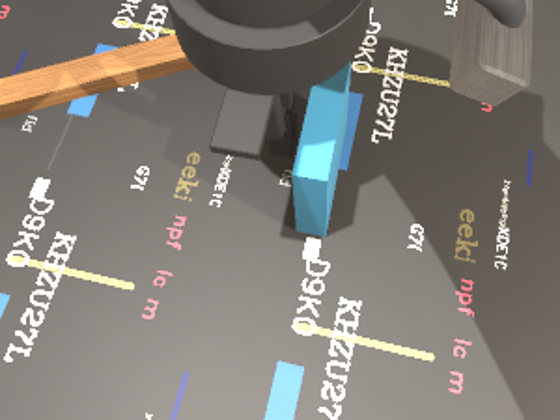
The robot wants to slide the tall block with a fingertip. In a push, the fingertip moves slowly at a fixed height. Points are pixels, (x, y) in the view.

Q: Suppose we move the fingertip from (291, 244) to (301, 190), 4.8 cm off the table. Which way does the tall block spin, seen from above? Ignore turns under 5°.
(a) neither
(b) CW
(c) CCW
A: a
